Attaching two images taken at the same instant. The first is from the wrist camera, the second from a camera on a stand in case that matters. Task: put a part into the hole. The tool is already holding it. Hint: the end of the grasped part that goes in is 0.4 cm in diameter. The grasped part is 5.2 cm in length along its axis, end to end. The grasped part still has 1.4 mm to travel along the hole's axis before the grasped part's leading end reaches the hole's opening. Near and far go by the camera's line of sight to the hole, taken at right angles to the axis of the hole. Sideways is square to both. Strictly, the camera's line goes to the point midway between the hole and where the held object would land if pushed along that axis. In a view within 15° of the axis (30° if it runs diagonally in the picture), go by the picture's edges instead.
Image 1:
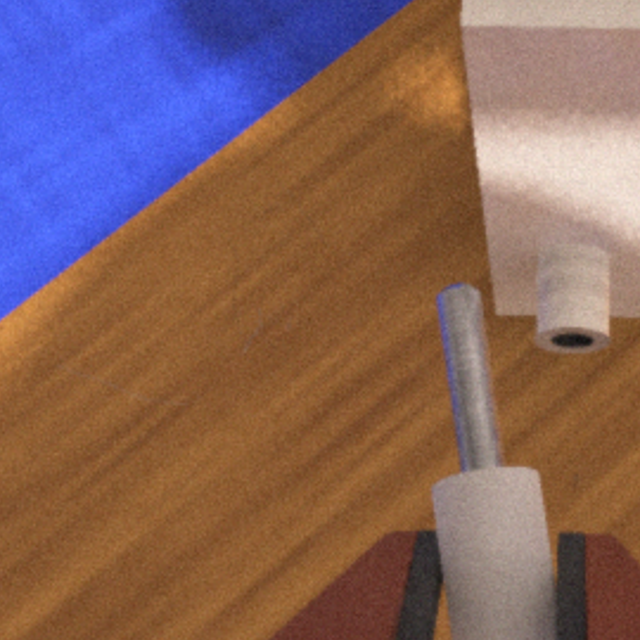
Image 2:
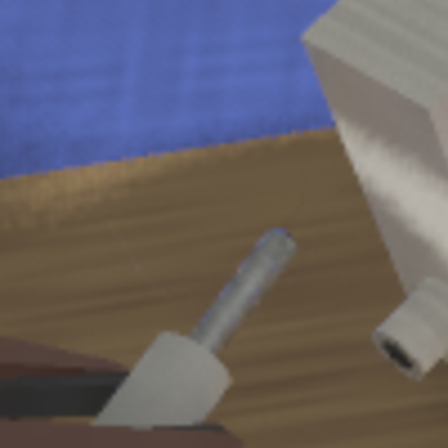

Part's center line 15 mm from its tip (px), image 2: (209, 339)
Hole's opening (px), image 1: (572, 340)
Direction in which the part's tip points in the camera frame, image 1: [-0.16, -0.96, 0.25]
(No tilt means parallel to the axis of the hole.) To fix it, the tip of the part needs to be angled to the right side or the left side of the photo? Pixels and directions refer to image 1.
It needs to be angled to the right side.
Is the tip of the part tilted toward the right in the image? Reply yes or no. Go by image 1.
no
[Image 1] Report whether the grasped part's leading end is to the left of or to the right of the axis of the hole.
Left
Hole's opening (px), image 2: (397, 355)
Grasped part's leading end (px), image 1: (457, 289)
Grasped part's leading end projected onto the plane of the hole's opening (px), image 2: (293, 228)
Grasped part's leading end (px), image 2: (285, 237)
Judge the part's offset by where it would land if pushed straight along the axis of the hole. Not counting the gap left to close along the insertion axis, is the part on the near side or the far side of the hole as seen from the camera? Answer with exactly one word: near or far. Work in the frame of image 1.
near
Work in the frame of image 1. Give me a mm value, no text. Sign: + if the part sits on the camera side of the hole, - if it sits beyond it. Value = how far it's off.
16.5
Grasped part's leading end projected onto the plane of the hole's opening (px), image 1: (457, 275)
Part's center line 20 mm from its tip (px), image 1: (488, 504)
